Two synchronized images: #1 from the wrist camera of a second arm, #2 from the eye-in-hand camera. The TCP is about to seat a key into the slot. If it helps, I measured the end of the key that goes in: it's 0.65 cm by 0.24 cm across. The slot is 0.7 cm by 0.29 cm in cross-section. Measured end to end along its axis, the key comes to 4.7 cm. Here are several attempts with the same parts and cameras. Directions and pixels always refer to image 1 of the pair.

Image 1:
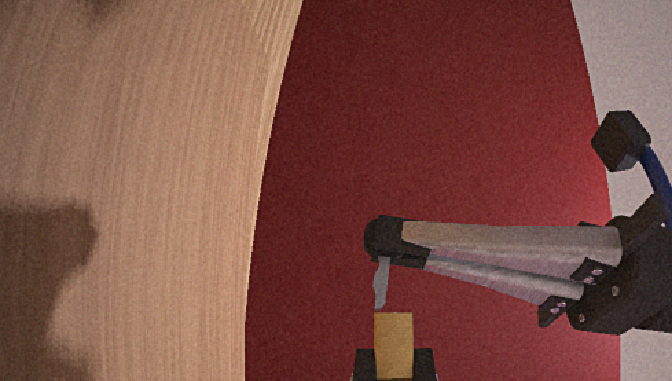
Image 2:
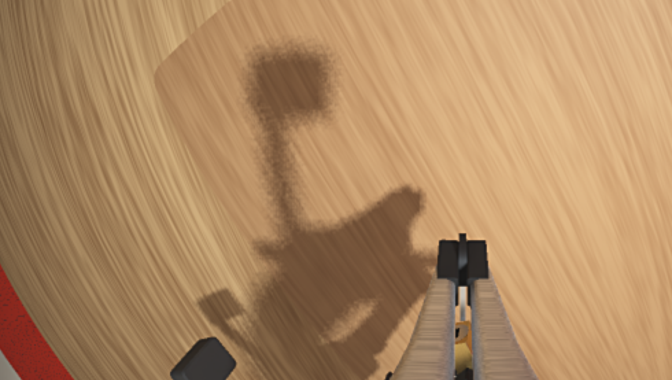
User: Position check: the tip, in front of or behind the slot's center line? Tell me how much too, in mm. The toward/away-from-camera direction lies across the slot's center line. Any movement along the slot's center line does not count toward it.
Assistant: behind, 3.2 mm
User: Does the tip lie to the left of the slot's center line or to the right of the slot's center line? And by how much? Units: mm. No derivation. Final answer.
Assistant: left, 7.4 mm
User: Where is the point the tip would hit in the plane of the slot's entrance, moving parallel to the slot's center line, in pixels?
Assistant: (376, 313)

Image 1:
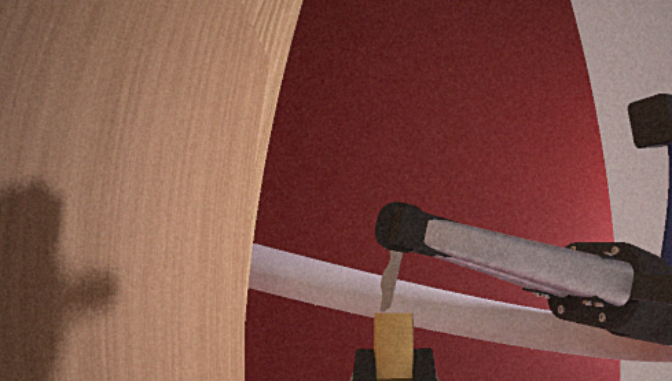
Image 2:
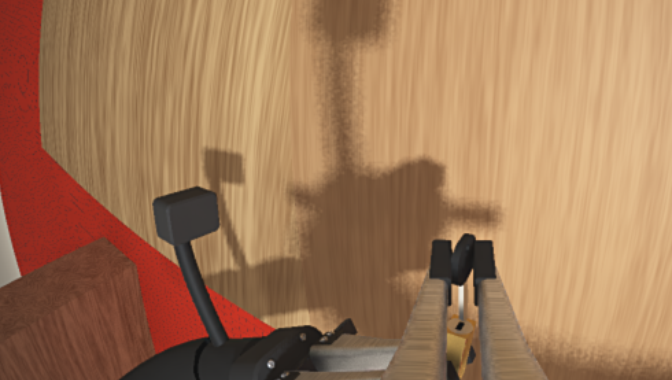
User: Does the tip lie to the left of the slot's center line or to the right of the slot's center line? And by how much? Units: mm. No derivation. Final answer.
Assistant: left, 5.1 mm
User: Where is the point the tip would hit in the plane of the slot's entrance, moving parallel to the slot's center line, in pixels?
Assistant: (381, 313)

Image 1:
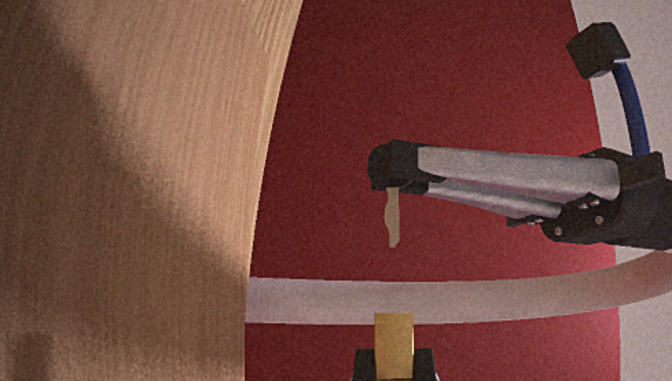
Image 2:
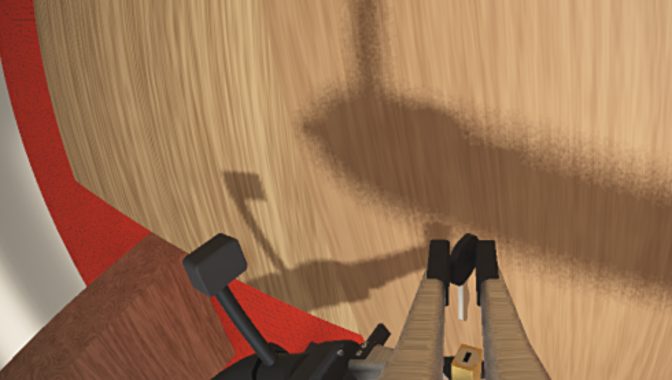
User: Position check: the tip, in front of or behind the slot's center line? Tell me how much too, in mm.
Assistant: in front, 2.2 mm
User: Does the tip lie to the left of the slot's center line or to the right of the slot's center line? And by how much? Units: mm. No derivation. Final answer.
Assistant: left, 0.7 mm
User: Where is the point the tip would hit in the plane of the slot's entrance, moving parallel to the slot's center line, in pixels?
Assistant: (392, 313)

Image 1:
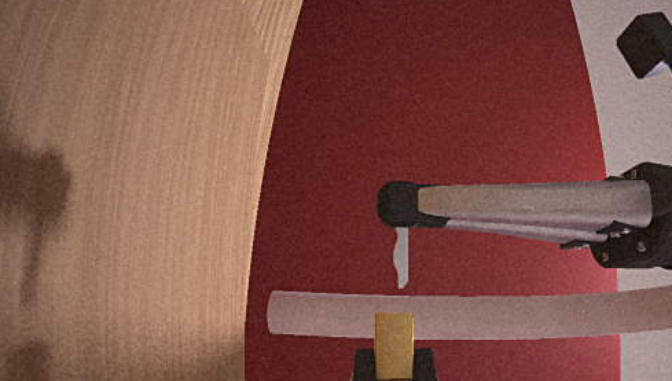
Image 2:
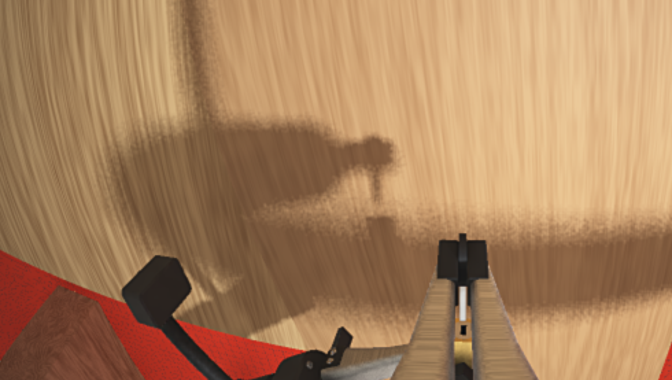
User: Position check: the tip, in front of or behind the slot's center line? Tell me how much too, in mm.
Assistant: in front, 0.2 mm
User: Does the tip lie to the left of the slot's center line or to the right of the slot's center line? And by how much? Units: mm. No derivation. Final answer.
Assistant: right, 2.9 mm
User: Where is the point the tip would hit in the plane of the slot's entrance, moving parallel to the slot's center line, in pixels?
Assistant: (400, 313)

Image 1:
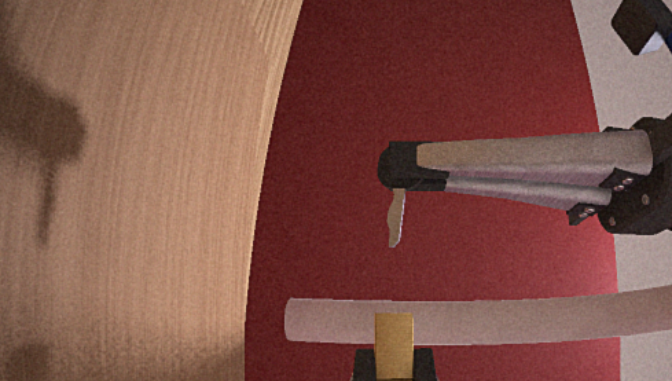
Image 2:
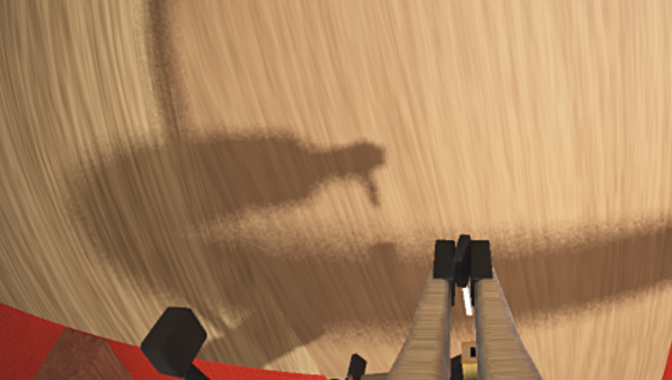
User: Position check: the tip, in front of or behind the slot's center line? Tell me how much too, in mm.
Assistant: behind, 0.6 mm
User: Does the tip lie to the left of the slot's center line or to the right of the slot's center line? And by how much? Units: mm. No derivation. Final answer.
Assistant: left, 1.1 mm
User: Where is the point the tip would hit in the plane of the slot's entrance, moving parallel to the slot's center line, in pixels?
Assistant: (391, 313)

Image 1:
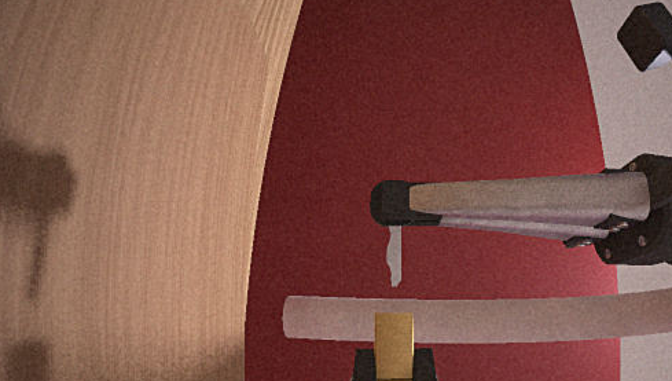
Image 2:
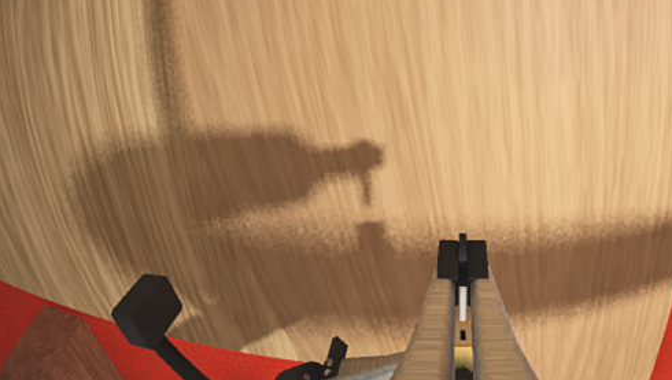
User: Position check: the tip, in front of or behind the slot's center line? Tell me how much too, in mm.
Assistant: 0.0 mm
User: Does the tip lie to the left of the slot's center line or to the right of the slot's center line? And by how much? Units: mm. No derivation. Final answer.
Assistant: 0.0 mm
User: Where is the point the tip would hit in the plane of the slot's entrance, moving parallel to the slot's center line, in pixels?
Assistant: (393, 313)
